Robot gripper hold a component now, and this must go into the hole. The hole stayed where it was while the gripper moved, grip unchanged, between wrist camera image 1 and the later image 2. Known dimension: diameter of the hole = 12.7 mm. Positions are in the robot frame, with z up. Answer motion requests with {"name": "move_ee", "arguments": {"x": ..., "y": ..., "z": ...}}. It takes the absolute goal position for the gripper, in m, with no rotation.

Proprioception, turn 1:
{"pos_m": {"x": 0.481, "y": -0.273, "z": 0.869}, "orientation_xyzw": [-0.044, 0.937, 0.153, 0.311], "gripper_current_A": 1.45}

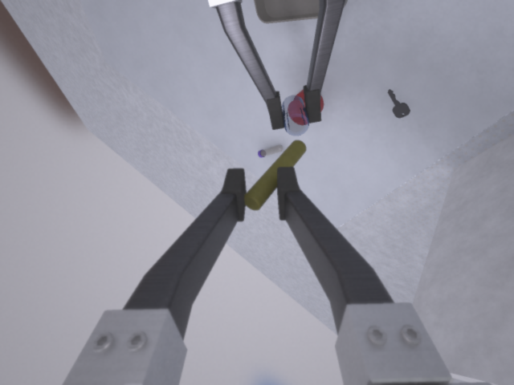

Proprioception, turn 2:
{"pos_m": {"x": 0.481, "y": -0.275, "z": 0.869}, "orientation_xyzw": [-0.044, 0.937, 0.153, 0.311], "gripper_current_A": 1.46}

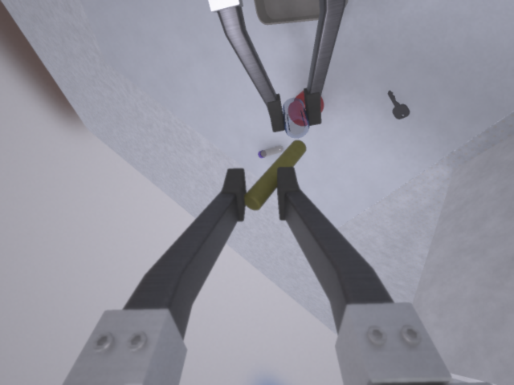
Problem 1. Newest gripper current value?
1.46 A
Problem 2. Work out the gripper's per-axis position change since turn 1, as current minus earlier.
{"x": 0.000, "y": -0.002, "z": 0.000}
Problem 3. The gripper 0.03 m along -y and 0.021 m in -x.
{"name": "move_ee", "arguments": {"x": 0.460, "y": -0.305, "z": 0.869}}
